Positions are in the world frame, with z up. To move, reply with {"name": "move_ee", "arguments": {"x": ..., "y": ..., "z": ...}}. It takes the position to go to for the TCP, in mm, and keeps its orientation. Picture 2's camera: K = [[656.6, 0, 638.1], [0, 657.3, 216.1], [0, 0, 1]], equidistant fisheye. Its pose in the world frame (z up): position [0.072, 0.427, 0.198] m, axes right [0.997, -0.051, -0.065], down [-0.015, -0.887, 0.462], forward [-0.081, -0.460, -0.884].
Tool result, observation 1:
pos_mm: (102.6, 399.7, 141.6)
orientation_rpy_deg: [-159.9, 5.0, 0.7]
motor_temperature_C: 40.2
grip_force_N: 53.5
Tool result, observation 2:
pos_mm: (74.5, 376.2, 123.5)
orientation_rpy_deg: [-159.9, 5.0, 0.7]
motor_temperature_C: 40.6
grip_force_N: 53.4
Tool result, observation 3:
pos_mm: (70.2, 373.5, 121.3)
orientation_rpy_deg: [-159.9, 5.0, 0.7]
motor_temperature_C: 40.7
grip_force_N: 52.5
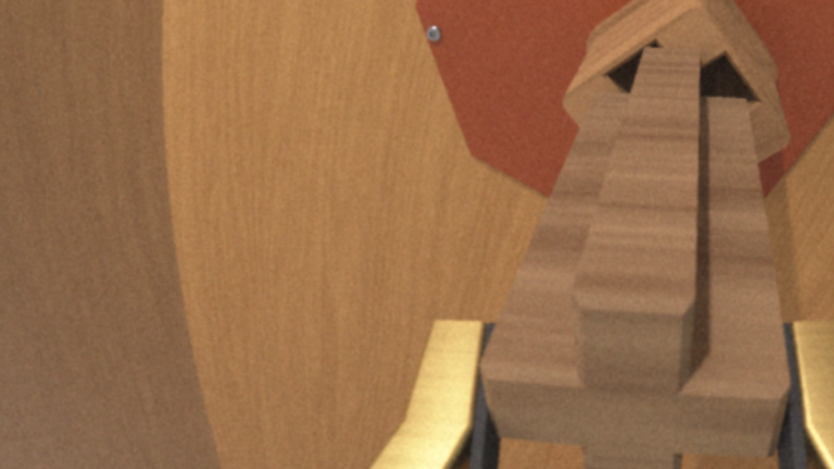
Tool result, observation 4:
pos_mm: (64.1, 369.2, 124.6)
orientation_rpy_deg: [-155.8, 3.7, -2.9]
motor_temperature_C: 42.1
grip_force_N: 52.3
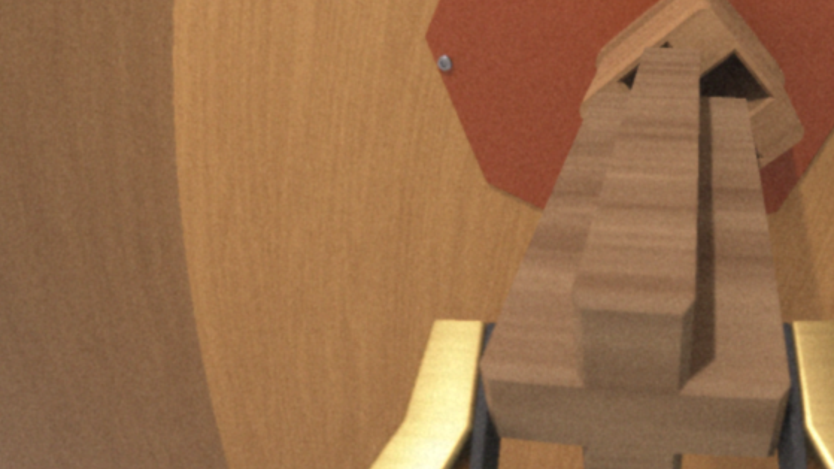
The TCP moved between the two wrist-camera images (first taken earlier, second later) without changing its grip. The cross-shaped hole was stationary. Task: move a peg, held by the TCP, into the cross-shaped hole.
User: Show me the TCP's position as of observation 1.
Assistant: (102.6, 399.7, 141.6)

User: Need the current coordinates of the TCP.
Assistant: (64.1, 369.2, 124.6)
